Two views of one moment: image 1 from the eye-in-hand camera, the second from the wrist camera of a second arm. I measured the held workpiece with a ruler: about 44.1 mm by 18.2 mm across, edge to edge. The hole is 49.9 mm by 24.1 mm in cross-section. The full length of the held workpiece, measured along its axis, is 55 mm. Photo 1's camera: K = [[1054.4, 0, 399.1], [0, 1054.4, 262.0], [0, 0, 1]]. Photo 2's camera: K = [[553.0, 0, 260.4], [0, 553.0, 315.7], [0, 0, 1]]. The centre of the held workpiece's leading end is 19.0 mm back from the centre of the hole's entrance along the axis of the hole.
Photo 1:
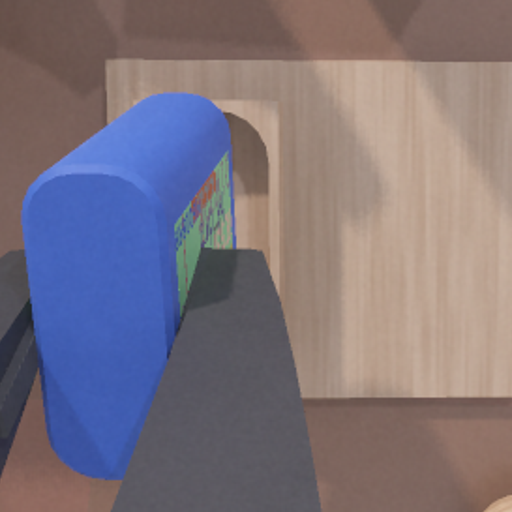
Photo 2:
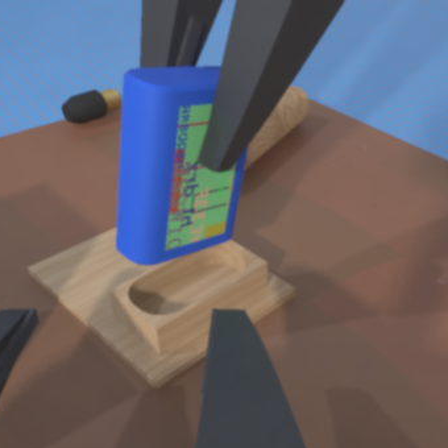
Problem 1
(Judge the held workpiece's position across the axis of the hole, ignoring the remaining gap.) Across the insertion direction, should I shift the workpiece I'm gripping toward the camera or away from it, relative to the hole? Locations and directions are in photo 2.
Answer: I should shift it away from the camera.
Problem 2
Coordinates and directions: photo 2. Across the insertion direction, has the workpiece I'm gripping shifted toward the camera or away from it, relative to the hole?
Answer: It has shifted toward the camera.
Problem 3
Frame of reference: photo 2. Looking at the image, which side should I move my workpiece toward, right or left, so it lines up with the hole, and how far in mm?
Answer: Right, 4 mm
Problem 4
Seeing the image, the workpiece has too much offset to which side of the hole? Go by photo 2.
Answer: The left
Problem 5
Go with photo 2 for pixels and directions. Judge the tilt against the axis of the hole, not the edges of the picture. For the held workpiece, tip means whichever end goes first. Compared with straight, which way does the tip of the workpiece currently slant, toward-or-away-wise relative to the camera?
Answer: Toward the camera
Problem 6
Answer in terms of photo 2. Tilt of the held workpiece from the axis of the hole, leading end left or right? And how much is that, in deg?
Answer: left, 10°
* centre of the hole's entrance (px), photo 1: (208, 238)
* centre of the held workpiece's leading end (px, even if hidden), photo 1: (184, 215)
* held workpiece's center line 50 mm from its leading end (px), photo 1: (112, 318)
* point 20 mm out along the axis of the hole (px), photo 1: (191, 249)
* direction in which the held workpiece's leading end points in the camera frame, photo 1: [0.00, -0.32, 0.95]
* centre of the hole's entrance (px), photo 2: (191, 276)
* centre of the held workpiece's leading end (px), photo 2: (177, 242)
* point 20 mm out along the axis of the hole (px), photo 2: (187, 231)
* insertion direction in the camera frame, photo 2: [-0.03, 0.73, 0.68]
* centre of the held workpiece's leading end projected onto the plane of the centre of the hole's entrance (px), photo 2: (180, 284)
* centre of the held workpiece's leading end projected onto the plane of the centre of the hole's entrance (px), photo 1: (200, 207)
